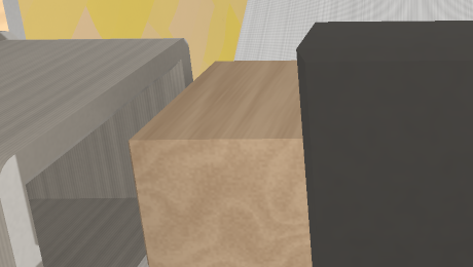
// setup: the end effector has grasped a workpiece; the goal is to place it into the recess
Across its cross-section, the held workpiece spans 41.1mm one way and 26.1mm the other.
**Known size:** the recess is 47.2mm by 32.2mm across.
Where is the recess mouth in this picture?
x=136, y=193
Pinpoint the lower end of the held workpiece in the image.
x=184, y=150
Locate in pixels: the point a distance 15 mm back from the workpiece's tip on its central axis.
x=254, y=149
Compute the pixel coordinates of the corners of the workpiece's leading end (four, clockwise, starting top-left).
x=127, y=141, x=212, y=63, x=223, y=156, x=147, y=264
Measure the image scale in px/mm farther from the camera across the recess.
2.7
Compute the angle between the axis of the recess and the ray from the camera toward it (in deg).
64
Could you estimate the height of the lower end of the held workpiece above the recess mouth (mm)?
3.3
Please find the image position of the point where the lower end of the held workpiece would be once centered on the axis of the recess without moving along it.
x=154, y=192
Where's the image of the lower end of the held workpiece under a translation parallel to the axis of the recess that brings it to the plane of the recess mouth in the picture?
x=169, y=150
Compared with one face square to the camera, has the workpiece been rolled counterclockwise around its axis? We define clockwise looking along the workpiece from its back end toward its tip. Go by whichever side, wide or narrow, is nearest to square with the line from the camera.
Yes
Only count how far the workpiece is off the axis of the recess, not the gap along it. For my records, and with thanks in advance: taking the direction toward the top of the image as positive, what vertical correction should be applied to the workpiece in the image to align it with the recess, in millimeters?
-8.2 mm
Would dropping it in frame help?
Yes
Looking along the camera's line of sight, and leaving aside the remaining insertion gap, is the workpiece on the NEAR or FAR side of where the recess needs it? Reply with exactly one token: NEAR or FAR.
FAR
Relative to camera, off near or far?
Far
